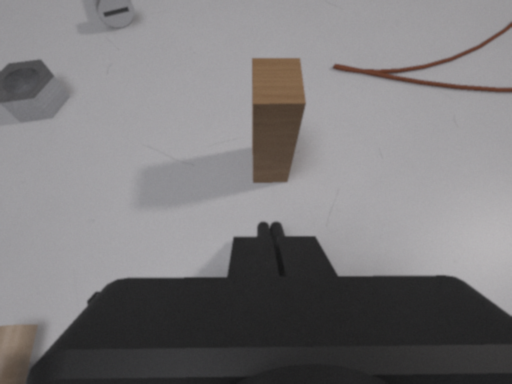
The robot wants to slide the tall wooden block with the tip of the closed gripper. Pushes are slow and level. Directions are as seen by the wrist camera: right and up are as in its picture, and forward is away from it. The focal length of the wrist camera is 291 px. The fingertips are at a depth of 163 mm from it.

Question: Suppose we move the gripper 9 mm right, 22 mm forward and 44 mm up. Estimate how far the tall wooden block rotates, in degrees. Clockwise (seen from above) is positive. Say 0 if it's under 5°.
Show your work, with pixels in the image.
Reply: The push goes from (269, 238) to (282, 163).
In the image, it goes mostly up.
The center of mass is at (272, 130). Projected to the push's height, it's at (270, 154).
The push's line passes right of the center of mass.
Pushing up, right of the center of mass, turns it counterclockwise.
Answer: -16

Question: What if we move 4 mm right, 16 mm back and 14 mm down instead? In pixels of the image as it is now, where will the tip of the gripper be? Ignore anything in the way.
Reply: (278, 271)
